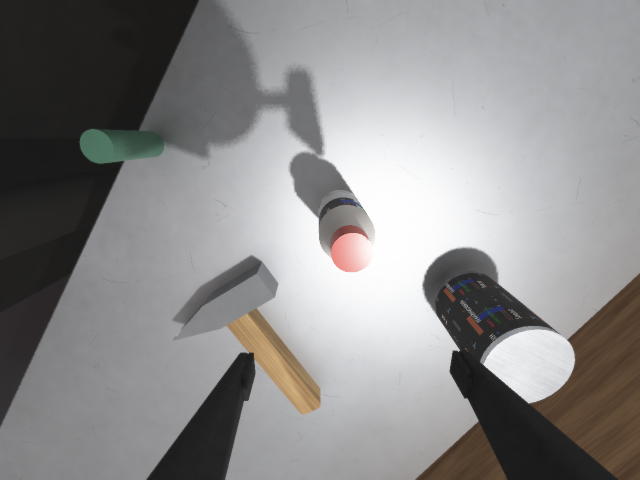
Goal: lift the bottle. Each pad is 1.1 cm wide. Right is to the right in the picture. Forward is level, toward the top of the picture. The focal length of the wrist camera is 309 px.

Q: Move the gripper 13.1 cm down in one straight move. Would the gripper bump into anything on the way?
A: No.
